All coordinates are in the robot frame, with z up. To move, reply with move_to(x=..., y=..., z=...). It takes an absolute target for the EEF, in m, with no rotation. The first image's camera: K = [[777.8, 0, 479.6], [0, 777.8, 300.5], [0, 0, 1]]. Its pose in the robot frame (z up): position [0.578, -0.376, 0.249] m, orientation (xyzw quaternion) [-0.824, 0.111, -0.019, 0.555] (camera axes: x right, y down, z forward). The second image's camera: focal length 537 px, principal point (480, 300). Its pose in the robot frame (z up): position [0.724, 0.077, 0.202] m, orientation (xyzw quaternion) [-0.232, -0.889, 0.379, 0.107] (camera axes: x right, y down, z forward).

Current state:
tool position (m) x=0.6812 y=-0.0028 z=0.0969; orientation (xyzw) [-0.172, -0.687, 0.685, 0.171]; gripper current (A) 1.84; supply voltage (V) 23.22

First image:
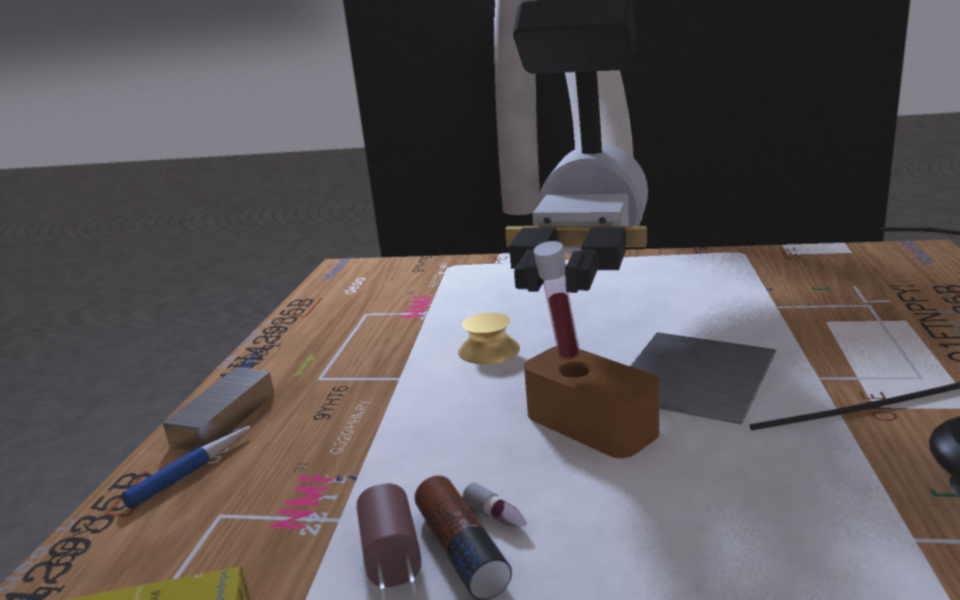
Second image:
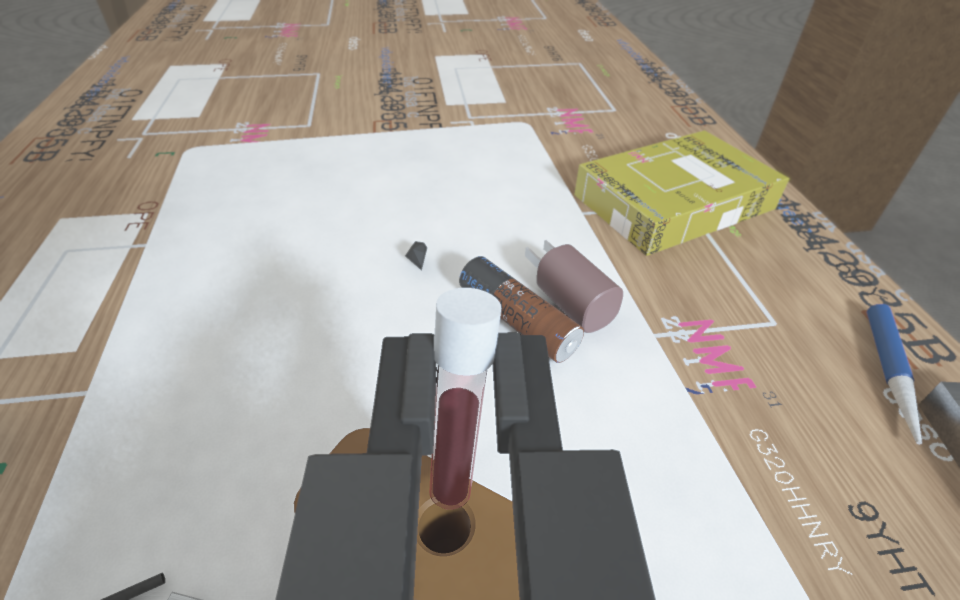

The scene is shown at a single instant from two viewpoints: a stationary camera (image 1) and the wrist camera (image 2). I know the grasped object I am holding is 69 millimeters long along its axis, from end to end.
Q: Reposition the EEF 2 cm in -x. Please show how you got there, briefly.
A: Now at x=0.6812 y=-0.0028 z=0.0969
Move by x=-0.0200 y=0.0000 z=0.0000
x: 0.6812 - 0.0200 = 0.6612
y: -0.0028 + 0.0000 = -0.0028
z: 0.0969 + 0.0000 = 0.0969
Final answer: move_to(x=0.6612, y=-0.0028, z=0.0969)
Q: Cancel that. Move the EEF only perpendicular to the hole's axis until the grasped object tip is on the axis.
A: move_to(x=0.6849, y=0.0001, z=0.0969)
